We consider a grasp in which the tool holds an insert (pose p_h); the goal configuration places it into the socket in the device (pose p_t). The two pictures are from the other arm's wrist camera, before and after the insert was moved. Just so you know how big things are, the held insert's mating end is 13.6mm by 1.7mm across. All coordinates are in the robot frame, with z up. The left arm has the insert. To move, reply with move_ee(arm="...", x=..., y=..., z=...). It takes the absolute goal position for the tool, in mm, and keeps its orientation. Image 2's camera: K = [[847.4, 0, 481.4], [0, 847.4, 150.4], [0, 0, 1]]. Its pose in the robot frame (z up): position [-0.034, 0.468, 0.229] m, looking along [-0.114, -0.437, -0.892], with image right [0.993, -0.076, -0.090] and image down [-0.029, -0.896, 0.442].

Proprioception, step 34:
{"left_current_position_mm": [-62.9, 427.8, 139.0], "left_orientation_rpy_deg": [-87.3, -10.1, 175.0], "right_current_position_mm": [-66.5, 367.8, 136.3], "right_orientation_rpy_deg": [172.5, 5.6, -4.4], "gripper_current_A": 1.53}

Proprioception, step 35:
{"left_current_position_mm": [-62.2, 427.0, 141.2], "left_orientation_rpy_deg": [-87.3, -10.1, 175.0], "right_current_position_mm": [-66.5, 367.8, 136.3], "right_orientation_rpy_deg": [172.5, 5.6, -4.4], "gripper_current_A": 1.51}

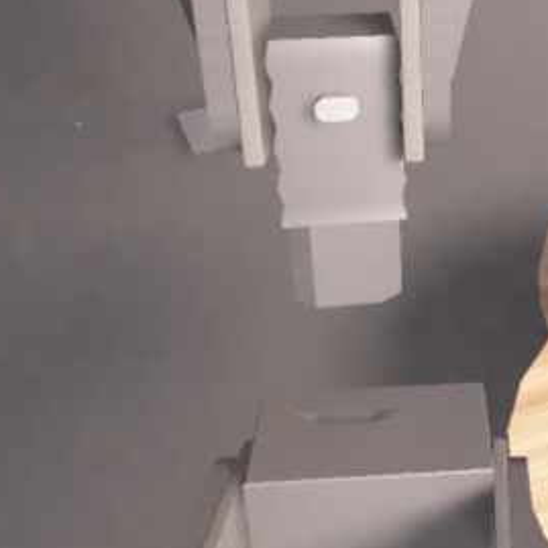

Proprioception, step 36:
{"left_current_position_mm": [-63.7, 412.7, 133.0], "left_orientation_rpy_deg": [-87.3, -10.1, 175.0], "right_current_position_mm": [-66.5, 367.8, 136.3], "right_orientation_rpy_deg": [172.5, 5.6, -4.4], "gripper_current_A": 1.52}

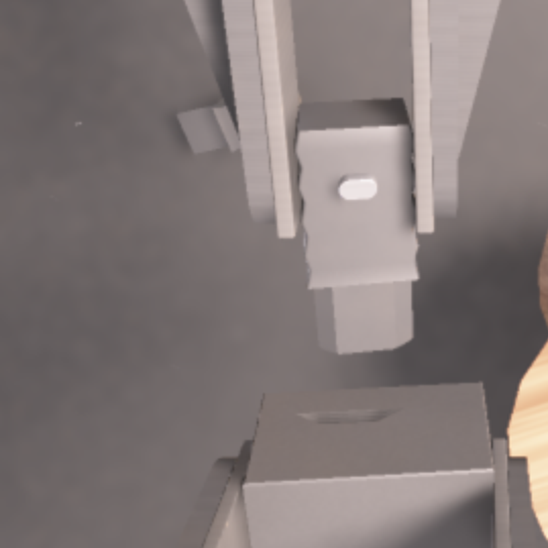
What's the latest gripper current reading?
1.52 A
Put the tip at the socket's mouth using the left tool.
move_ee(arm="left", x=-67.8, y=400.5, z=134.0)
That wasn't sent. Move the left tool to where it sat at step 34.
move_ee(arm="left", x=-62.9, y=427.8, z=139.0)
